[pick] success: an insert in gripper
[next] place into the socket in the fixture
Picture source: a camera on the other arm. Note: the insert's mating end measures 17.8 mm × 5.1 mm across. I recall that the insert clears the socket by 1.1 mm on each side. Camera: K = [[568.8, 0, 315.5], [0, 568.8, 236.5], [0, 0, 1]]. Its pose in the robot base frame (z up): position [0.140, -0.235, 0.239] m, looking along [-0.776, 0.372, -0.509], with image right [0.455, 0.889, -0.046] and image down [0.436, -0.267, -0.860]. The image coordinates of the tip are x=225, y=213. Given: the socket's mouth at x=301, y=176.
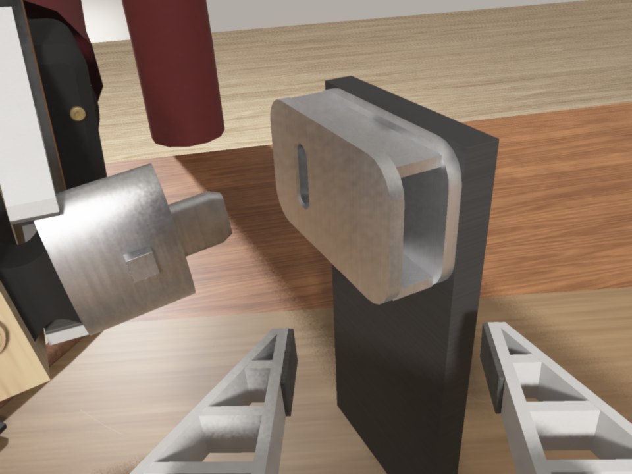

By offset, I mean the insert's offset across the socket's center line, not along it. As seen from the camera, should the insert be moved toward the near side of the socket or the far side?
near
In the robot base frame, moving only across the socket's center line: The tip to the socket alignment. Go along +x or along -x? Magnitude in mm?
8.8 mm +x
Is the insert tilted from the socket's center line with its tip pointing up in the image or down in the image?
up
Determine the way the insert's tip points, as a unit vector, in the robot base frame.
[0.01, 0.99, 0.11]
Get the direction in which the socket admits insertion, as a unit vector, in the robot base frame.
[0.00, 1.00, 0.00]
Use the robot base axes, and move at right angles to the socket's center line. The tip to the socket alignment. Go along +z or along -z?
+z
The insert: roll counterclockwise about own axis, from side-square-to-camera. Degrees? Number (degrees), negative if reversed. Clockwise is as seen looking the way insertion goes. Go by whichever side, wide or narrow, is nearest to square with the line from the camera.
-29
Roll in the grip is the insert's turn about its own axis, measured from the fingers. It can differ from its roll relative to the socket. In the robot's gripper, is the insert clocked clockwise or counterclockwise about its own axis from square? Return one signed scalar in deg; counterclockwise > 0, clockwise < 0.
+9
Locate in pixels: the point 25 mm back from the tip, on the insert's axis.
x=147, y=242
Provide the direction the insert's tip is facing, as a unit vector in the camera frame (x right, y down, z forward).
[0.88, -0.35, 0.31]
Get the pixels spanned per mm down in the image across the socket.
3.3
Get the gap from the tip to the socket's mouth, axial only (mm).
22.7
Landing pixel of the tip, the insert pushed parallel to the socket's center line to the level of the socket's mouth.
x=291, y=195
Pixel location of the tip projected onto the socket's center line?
x=231, y=194
